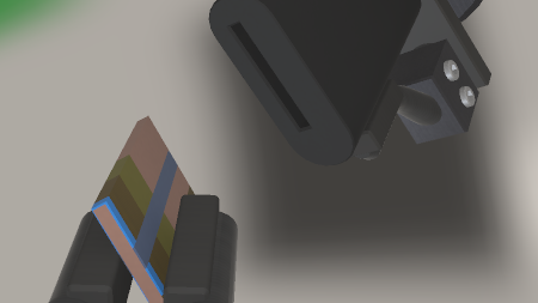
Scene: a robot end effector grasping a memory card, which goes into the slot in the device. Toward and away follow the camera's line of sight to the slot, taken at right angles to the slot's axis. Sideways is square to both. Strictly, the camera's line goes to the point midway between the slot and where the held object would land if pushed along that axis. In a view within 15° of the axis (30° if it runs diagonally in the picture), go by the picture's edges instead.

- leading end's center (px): (179, 179)
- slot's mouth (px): (269, 78)
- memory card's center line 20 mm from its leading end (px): (162, 239)
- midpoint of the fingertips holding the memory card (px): (161, 220)
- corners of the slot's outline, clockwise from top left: (229, 27), (238, 23), (309, 127), (299, 130)
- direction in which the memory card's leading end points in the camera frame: [0.01, -0.16, 0.99]

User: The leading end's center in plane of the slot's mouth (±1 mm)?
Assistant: no
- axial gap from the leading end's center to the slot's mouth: 26 mm
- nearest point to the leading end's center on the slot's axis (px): (205, 170)
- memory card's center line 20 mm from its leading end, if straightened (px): (110, 274)
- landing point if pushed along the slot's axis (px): (245, 88)

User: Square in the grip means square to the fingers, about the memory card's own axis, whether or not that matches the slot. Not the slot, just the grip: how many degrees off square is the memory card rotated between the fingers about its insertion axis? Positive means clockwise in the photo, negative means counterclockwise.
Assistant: -30°

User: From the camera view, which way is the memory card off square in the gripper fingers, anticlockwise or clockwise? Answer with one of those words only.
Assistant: anticlockwise

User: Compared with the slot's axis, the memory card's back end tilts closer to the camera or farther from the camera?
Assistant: closer

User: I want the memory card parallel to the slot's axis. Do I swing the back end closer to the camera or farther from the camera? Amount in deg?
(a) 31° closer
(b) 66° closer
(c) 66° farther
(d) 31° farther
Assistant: d

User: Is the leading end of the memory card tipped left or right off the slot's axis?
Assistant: left

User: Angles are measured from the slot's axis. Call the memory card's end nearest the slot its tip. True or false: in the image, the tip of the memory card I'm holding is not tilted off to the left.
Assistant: False

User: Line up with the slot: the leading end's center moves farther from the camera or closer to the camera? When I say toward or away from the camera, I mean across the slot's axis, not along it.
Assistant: closer

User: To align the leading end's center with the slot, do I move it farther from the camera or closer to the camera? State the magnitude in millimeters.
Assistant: 6 mm closer

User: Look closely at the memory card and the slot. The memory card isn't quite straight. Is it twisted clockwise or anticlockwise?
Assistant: clockwise

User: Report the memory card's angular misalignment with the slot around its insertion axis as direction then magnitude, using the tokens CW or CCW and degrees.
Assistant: CW 3
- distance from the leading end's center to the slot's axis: 7 mm
